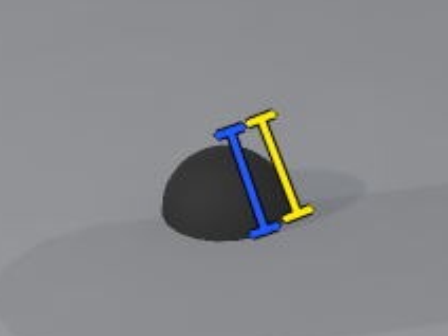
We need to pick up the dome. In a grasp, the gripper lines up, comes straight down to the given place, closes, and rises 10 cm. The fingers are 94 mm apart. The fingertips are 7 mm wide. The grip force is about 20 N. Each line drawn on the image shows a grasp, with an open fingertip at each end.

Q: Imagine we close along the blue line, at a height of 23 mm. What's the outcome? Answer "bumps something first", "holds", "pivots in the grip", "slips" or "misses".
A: slips
